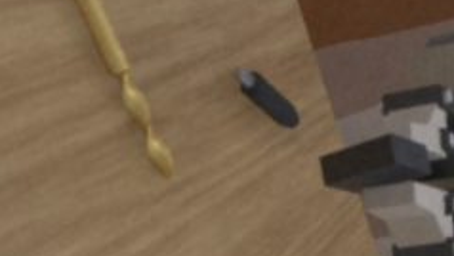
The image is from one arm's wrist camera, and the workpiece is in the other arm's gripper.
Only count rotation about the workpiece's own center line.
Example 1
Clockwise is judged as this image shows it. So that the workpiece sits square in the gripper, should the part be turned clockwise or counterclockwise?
clockwise

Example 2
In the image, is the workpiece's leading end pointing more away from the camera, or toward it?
toward

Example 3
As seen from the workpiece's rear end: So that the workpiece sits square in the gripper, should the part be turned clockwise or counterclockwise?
counterclockwise

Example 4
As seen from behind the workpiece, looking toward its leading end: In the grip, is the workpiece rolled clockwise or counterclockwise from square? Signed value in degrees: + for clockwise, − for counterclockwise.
7.5
